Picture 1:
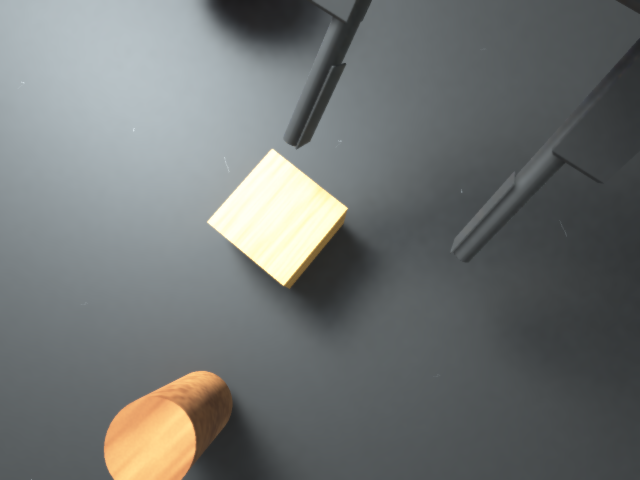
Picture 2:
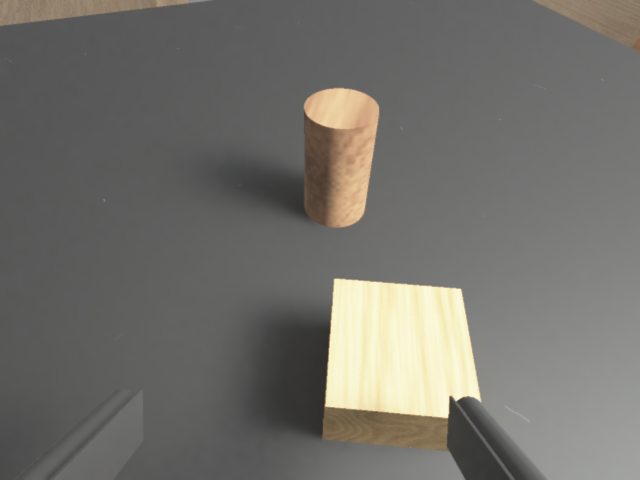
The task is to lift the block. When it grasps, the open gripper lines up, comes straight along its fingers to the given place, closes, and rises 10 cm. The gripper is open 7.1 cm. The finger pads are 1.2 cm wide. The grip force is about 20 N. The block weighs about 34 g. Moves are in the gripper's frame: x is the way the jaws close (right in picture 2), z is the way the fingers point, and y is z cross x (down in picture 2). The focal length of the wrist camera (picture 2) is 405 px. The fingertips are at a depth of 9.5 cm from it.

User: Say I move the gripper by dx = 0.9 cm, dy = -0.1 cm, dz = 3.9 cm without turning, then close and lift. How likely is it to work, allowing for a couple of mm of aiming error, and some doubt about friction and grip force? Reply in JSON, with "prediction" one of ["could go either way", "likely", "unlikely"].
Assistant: {"prediction": "unlikely"}

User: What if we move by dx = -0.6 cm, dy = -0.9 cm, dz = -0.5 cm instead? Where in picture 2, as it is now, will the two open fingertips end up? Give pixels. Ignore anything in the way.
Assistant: (106, 386) and (428, 393)
